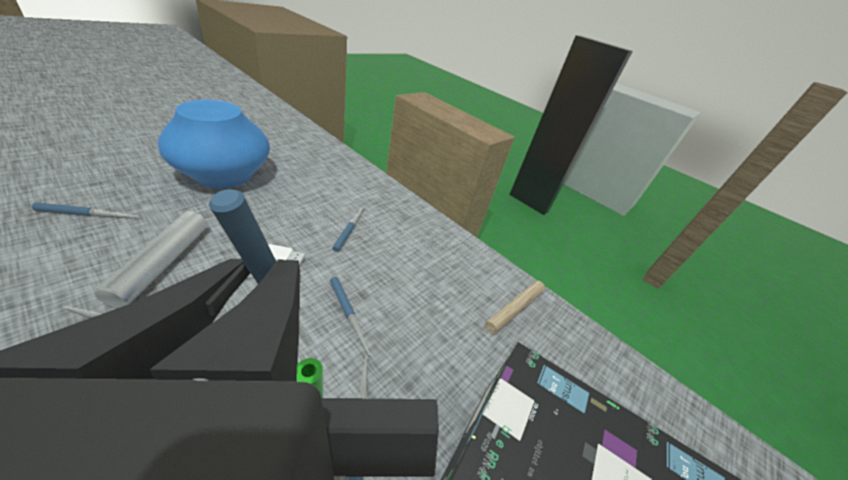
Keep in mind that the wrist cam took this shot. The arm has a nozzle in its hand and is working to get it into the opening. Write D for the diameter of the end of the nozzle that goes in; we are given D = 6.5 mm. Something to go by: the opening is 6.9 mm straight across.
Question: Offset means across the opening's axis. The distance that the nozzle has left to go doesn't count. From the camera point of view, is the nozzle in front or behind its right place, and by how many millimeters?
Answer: Behind, 2.4 mm
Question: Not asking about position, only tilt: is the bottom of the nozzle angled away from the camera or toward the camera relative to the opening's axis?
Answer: Away
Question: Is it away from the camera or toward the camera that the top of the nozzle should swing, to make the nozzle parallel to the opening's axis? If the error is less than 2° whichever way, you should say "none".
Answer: Away
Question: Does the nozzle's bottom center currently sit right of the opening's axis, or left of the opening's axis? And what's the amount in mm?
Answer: Right, 0.2 mm
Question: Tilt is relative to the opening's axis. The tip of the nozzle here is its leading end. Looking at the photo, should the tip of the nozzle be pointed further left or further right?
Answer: It should be pointed further left.
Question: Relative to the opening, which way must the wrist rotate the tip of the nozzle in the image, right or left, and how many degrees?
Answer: Left, 11 degrees
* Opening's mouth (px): [308, 370]
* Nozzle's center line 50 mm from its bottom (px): [271, 280]
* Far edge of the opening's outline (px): [308, 363]
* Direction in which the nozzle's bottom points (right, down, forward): [-0.03, 0.66, 0.75]
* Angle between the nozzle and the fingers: 68°
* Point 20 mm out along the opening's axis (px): [307, 347]
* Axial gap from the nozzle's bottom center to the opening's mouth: 18.0 mm
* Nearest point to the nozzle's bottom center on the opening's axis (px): [307, 349]
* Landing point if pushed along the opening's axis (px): [308, 365]
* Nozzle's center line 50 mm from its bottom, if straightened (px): [302, 264]
